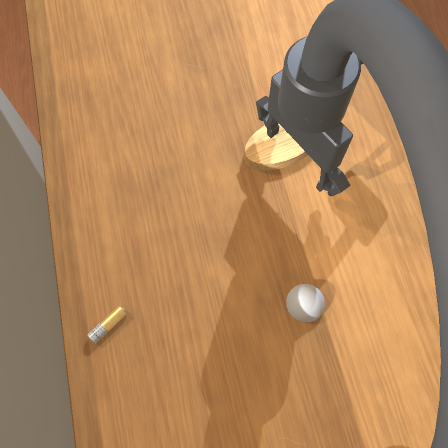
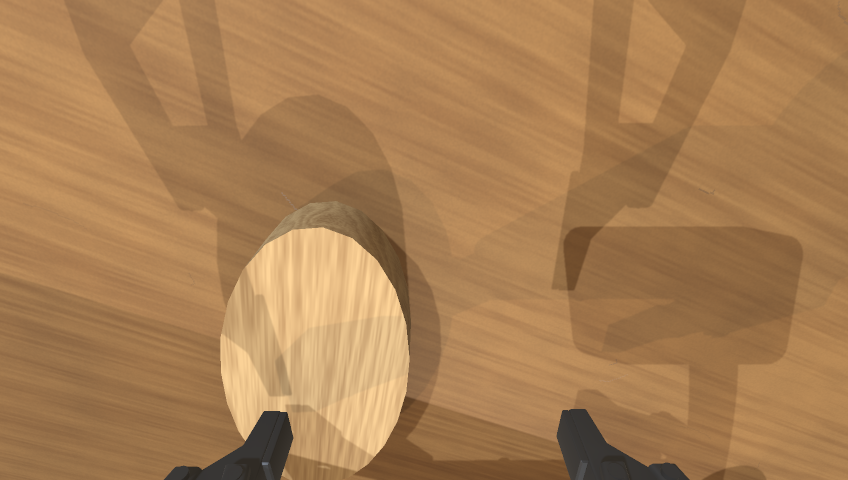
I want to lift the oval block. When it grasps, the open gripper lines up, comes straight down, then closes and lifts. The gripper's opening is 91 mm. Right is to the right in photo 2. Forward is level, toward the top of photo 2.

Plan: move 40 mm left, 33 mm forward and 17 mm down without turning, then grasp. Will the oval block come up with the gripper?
Yes

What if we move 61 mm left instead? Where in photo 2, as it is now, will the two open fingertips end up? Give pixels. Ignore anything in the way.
(109, 425) and (377, 423)
